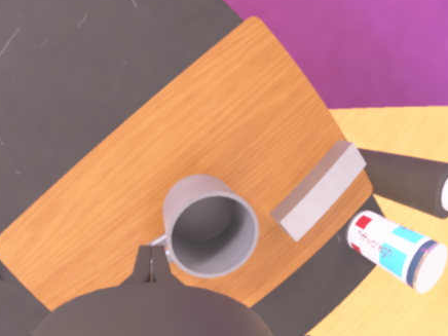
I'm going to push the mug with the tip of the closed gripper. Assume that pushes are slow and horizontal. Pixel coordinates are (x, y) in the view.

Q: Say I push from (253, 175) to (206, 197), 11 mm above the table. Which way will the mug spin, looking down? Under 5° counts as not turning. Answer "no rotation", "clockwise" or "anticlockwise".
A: anticlockwise

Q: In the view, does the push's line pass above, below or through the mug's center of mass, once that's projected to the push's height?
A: Above it

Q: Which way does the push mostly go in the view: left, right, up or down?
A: left
